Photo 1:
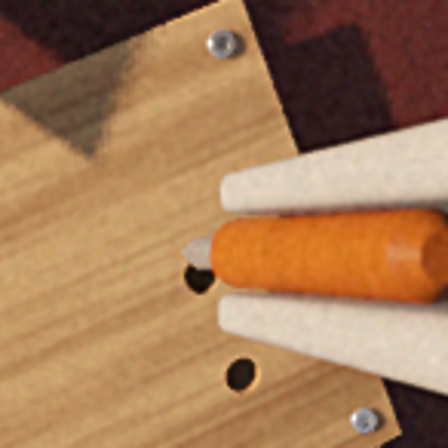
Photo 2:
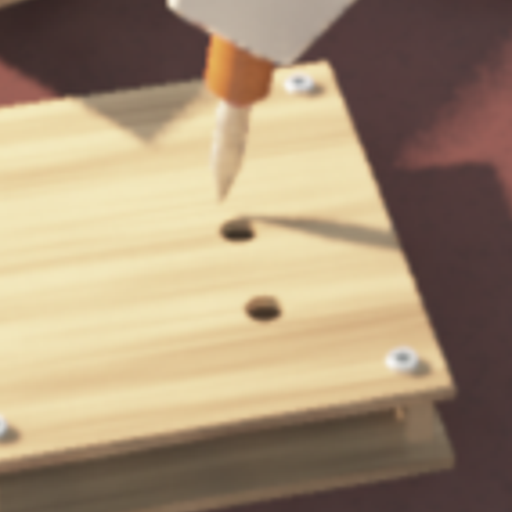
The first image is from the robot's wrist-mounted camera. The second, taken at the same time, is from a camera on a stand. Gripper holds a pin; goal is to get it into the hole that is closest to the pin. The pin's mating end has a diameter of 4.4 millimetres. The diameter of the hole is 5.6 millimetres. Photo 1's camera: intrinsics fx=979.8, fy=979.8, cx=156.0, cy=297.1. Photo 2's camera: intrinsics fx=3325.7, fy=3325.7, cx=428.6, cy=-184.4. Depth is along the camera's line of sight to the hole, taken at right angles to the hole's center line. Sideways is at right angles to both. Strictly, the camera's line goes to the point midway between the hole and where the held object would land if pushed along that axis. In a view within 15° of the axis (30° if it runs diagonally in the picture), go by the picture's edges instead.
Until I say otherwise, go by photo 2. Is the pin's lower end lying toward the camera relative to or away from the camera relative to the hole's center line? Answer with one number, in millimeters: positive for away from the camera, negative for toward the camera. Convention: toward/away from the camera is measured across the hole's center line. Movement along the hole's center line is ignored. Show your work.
Photo 2: tip at (220, 203), hole at (239, 230)
Photo 1: tip at (183, 252), hole at (202, 275)
Let g be the gap along the axis, d the offset away from photo 2's camera, and s the offset to the right in photo 2
s ≈ -2.5 mm
In photo 2 it looks 3.7 mm out along the axis: 0.78 g + 0.63 d = 3.7
In photo 1 it looks -3.9 mm out along the axis: 0.3 g - 0.59 d + 0.75 s = -3.9
Solving: g = 1.4 mm, d = 4.1 mm
=> 4.1
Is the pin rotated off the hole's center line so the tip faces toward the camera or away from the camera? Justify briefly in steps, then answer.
If it were straight, the pin would be seen about 52° from end-on
It's seen about 56° from end-on
Its back end leans 56 - 52 = 4° away from the camera, so its tip points toward the camera
=> toward
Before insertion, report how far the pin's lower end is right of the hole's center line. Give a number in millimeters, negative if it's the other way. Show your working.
Tip at (220, 203), hole at (239, 230)
Gap along the axis ≈ 1.3 mm
Pushed straight in, it lands at (220, 211)
Its miss has a component of 18.2 px left
Scale that way ≈ 7.4 px/mm
Offset = 18.2 / 7.4 = 2.5 mm
=> -2.5
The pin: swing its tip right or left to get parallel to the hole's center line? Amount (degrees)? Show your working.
Tip at (220, 203)
20 mm back along its center line: (240, 80)
If it were straight, that would be at (216, 84)
The difference has a component of 23.4 px right
At about 7.55 px/mm, that's 23.4 / 7.55 = 3.1 mm
Its back end leans asin(3.1 / 20) = 9° that way, so its tip points left
=> 9° right
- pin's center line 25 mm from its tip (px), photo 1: (263, 253)
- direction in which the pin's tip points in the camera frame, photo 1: [-0.36, -0.05, 0.93]
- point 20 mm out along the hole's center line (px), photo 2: (236, 111)
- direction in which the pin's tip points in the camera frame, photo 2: [-0.16, 0.87, 0.46]
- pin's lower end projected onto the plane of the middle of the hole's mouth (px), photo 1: (180, 251)
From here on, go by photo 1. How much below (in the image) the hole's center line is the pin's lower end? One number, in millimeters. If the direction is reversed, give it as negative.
-1.9
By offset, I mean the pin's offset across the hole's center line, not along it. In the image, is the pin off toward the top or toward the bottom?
Top
